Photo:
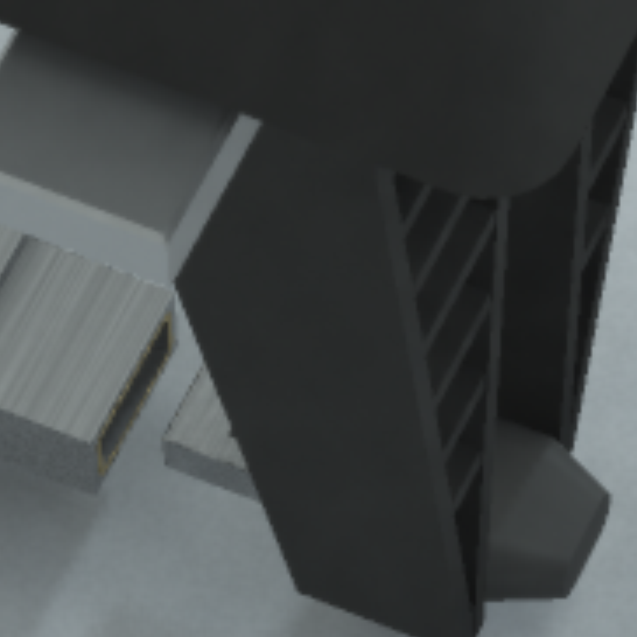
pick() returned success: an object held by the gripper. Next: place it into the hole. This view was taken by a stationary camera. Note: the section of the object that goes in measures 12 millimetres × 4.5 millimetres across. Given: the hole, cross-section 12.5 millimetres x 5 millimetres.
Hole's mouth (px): (134, 394)
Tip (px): (193, 394)
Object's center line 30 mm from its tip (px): (532, 524)
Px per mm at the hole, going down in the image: 12.3
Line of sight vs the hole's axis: 75°
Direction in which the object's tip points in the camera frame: [-0.91, -0.36, 0.22]
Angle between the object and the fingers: 90°
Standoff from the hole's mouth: 5 mm
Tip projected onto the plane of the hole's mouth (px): (134, 372)
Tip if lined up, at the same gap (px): (193, 416)
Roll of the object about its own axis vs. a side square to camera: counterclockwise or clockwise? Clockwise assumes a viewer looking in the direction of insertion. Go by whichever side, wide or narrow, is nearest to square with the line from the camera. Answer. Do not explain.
Clockwise
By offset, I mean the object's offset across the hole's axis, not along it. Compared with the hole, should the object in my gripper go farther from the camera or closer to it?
It should go farther from the camera.
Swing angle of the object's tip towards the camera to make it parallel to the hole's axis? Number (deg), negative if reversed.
0
